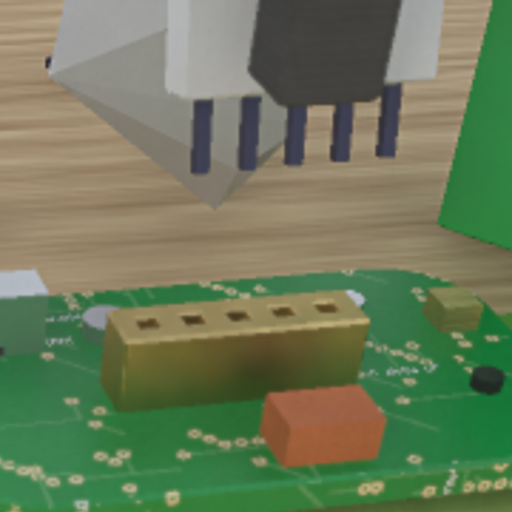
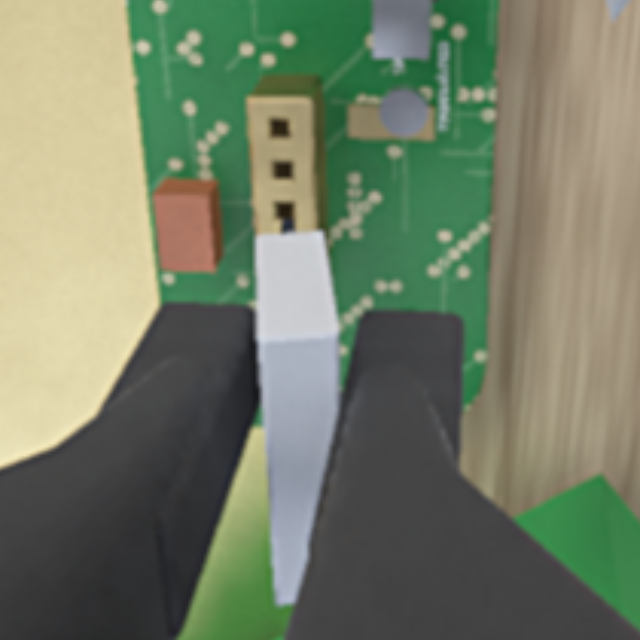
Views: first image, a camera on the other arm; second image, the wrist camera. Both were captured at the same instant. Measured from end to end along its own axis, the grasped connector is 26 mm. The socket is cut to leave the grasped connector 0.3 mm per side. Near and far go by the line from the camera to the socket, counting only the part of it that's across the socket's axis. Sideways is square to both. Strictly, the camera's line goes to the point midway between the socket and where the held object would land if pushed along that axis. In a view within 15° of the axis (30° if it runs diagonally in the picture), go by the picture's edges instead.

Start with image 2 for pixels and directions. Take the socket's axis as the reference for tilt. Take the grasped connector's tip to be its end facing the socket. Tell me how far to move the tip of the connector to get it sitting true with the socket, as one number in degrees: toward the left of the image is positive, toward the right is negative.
-11°

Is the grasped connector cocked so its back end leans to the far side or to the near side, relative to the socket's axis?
Near side

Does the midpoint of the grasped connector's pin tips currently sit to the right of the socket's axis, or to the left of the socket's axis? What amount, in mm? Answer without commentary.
4.9 mm right

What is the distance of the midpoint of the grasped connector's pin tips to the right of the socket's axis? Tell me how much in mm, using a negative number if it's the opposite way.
4.9

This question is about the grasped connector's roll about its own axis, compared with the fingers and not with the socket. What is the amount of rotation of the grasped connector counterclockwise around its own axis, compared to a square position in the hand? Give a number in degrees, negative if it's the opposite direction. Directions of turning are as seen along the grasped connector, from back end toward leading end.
0

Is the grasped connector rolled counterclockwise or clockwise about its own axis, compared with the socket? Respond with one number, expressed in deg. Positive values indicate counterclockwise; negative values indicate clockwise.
0

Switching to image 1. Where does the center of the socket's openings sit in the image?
(239, 314)

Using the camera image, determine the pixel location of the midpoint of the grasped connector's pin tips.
(293, 164)

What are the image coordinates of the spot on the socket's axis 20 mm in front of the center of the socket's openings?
(270, 134)

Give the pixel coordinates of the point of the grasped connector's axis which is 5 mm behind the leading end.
(297, 114)

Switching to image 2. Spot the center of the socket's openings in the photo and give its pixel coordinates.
(284, 212)

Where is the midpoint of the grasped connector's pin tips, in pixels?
(292, 315)

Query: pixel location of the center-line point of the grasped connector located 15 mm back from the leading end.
(299, 398)

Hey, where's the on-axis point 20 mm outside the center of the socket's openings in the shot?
(246, 298)

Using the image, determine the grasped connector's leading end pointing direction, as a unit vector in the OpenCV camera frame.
[-0.13, -0.38, 0.91]

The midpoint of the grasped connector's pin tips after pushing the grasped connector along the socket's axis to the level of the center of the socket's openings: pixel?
(314, 249)

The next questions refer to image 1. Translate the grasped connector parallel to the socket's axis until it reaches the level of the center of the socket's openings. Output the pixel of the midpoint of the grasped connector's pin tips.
(269, 295)

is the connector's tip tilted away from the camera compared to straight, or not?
no

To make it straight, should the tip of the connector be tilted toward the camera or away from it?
The tip should be tilted 11° away from the camera.
